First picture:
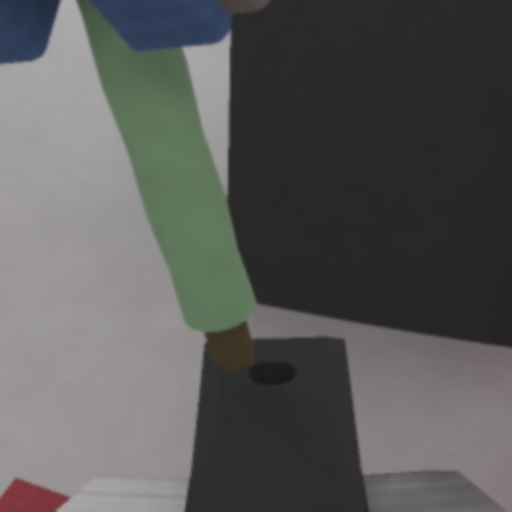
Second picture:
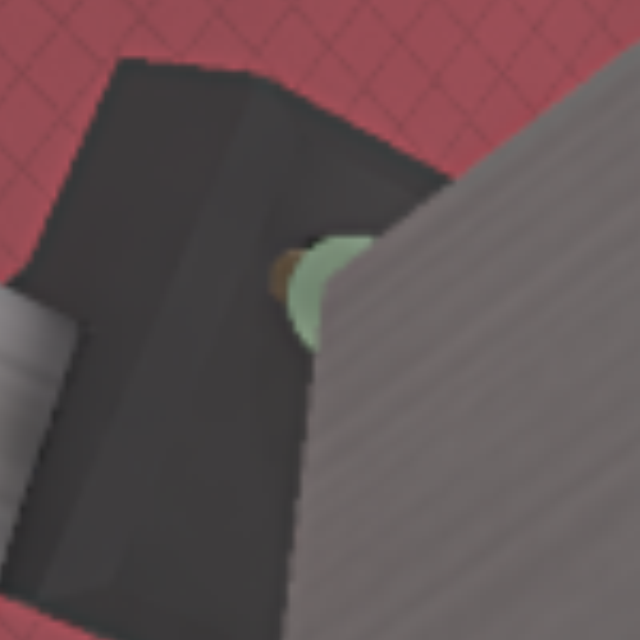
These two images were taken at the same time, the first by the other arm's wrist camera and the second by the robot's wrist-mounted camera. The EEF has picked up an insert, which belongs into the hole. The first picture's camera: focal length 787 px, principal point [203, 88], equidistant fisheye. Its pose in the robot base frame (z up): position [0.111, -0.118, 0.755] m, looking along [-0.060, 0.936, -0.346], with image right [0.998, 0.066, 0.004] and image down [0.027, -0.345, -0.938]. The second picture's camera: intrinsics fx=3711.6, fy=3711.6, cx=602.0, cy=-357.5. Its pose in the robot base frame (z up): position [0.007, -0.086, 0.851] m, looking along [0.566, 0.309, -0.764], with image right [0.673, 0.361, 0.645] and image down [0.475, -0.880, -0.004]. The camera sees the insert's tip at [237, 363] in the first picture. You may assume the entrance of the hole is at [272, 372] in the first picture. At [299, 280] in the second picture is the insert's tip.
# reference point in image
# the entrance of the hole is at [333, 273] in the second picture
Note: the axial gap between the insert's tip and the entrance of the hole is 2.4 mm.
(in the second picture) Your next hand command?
Swing the insert's rear end 3.0° toward the top of the picture and 11.4° further from the camera, pivoting on its tip. Move the insert 1 mm toward the top of the picture and 3 mm further from the camera. Then slide it straight in.
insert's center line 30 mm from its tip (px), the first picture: [140, 61]
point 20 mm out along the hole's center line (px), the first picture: [267, 180]
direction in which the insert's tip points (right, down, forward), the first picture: [0.25, 0.88, 0.42]
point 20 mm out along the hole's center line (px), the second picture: [580, 322]
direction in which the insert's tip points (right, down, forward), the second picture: [-0.42, 0.03, 0.91]
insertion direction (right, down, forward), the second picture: [-0.60, 0.03, 0.80]
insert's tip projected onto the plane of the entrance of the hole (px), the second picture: [273, 274]
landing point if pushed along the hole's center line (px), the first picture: [238, 382]
